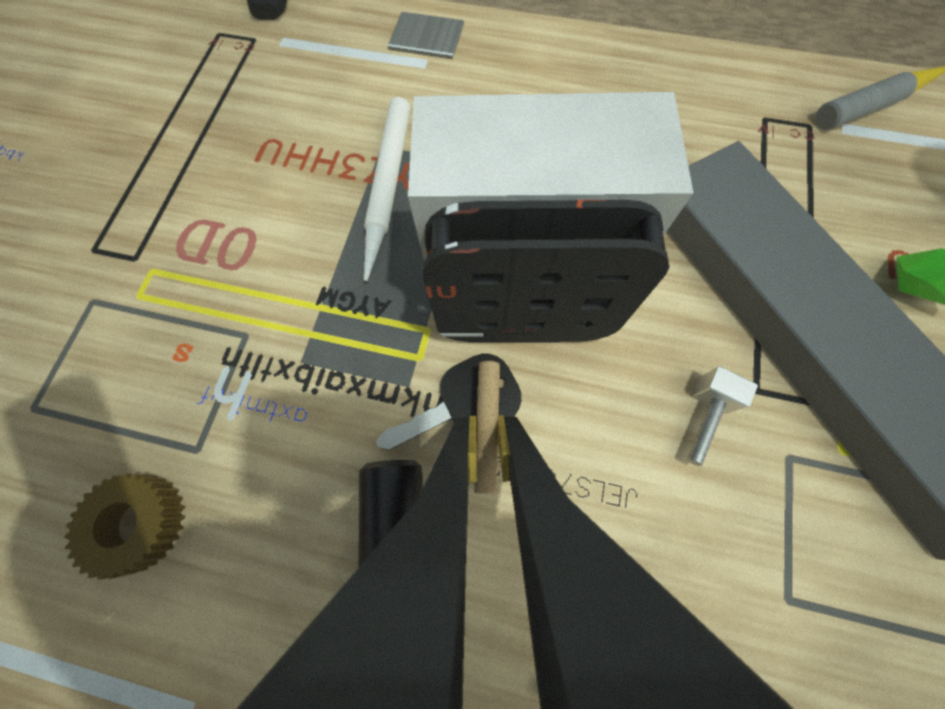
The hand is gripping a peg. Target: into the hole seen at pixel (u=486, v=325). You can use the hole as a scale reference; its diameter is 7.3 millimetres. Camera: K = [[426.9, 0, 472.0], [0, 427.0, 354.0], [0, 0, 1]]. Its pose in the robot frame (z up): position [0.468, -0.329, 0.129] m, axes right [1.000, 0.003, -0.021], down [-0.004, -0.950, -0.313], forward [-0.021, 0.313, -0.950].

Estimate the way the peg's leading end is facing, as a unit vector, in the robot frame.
[0.04, 1.00, 0.06]
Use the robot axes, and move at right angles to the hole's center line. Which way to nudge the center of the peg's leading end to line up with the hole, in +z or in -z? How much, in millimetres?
6.8 mm +z
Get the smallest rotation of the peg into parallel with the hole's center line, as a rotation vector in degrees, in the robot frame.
[-4, 0, 2]
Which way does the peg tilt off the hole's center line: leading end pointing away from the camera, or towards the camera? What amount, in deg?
4° towards
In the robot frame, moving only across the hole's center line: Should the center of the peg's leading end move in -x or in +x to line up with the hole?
-x
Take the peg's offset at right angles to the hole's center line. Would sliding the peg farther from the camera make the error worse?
Yes
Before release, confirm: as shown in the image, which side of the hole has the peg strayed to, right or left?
Right
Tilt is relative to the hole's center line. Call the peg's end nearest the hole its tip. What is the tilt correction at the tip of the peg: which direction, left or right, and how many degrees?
Left, 2°
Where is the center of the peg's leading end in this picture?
(489, 363)
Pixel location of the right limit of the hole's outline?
(498, 325)
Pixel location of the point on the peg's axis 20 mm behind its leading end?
(487, 423)
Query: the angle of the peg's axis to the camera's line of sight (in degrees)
77
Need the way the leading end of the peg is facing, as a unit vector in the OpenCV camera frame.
[0.04, -0.97, 0.25]
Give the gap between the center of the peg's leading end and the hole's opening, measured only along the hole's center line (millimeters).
10.9
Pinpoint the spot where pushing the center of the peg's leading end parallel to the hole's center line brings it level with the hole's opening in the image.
(489, 332)
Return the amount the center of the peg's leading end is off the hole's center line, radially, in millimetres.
6.9
